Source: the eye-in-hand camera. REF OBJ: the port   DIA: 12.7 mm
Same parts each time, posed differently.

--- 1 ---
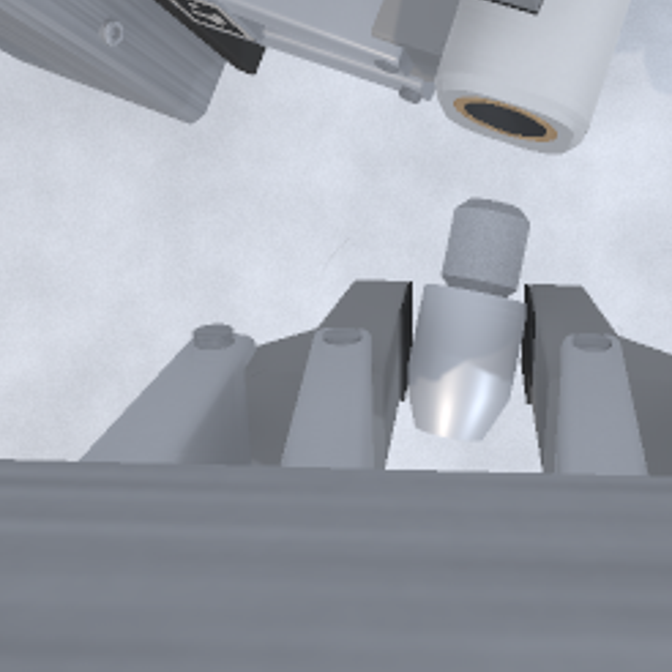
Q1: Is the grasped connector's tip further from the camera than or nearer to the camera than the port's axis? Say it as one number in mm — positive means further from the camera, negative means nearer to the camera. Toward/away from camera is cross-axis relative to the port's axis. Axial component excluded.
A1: +5.9

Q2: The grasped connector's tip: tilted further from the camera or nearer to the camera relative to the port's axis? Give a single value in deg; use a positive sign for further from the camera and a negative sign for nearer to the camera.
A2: 0

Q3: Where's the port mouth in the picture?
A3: (505, 120)

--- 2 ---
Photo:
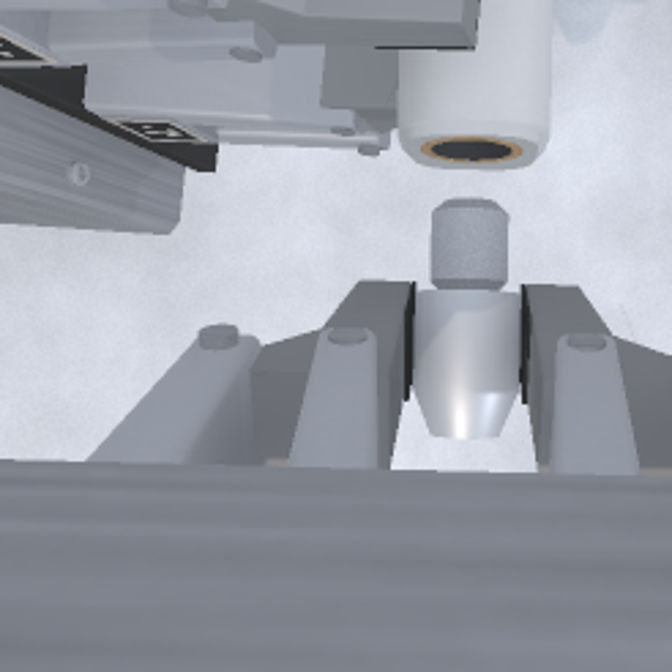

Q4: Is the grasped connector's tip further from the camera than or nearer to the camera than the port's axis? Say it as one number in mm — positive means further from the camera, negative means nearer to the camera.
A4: 0.0

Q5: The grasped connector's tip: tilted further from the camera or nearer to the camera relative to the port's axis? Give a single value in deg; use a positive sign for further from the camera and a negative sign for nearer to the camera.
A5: 0

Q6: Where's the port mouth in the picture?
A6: (471, 150)

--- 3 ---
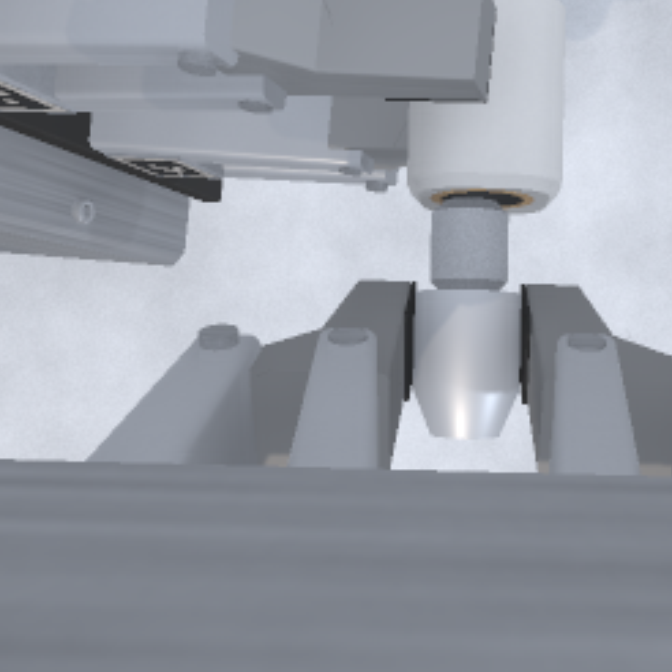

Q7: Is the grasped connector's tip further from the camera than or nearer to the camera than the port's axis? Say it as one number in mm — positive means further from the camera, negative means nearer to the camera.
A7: +1.0

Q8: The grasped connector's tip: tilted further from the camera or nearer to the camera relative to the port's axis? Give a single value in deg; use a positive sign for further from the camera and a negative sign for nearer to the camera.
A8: 0

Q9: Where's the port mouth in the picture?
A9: (482, 199)

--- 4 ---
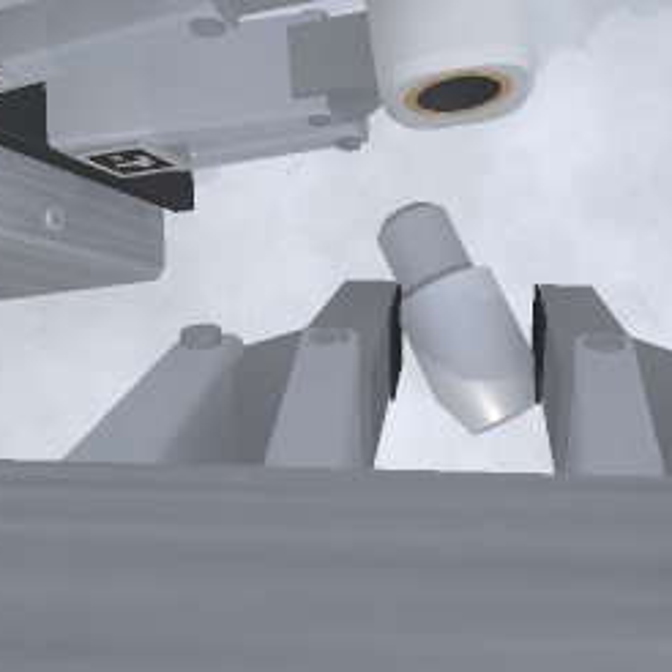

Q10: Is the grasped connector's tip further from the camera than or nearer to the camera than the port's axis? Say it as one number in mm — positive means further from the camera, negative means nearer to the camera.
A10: +11.0

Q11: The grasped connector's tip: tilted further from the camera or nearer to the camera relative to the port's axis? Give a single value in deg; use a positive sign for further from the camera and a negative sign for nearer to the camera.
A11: +7

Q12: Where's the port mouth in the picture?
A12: (458, 94)

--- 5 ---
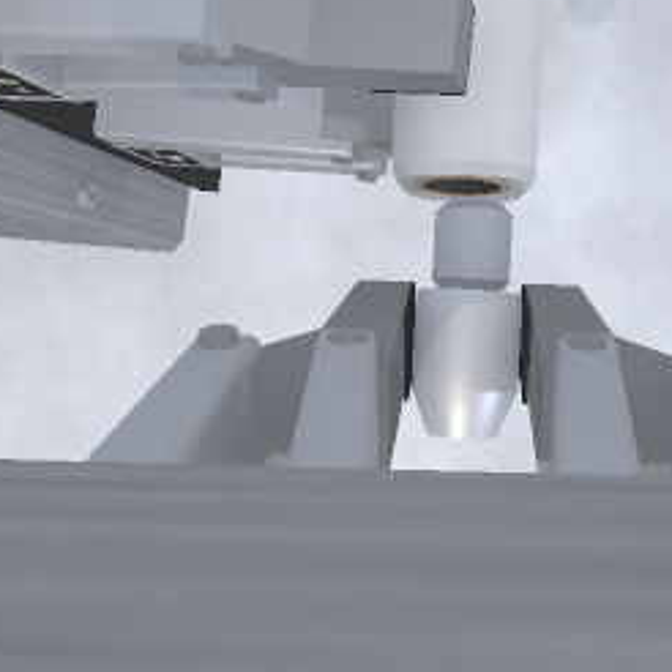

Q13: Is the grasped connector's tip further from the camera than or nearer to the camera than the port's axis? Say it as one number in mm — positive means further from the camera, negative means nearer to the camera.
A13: -6.8

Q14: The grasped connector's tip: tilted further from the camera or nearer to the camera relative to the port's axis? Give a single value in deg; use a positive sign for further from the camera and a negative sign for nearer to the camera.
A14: 0

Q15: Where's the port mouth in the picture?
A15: (462, 186)

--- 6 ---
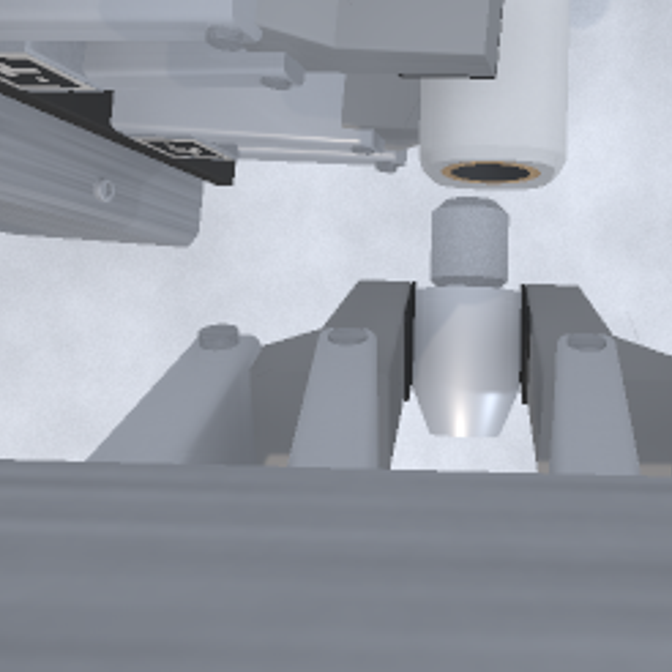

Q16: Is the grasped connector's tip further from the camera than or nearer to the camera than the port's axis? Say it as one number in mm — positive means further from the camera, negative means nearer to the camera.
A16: -4.1

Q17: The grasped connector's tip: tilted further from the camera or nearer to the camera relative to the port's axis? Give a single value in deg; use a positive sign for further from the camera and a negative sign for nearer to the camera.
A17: +2

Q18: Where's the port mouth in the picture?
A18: (490, 173)

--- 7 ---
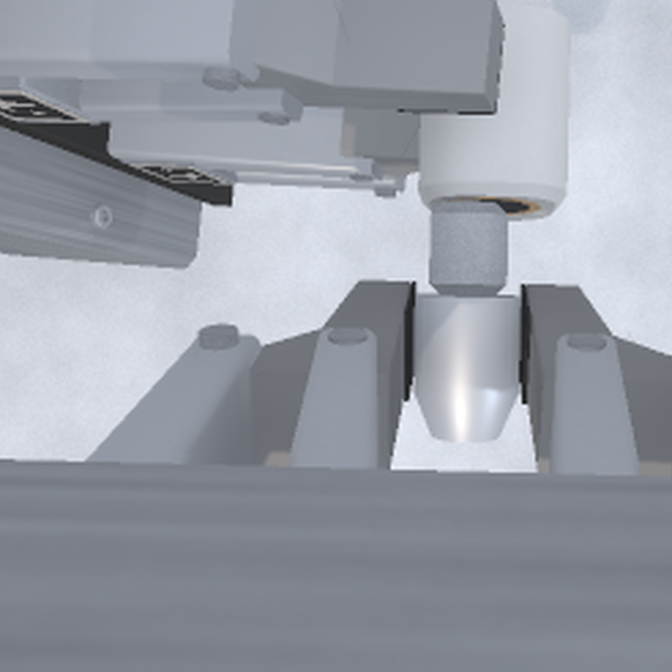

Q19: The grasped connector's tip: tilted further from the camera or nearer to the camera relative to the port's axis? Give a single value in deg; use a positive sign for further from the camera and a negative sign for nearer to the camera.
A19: -6

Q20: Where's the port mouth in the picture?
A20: (490, 206)

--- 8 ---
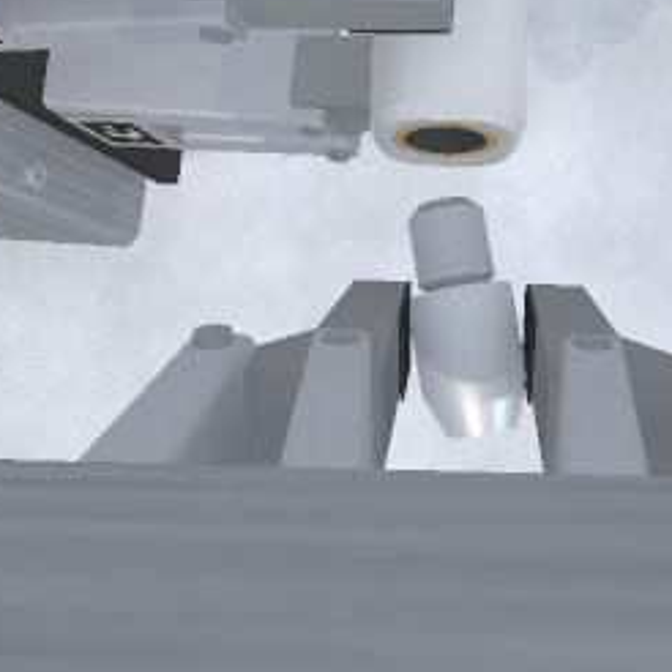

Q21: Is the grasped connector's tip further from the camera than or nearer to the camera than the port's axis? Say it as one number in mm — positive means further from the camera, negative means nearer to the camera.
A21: +3.4

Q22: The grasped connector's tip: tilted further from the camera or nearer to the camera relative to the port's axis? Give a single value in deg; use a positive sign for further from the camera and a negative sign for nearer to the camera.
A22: -1

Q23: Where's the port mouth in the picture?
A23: (445, 140)
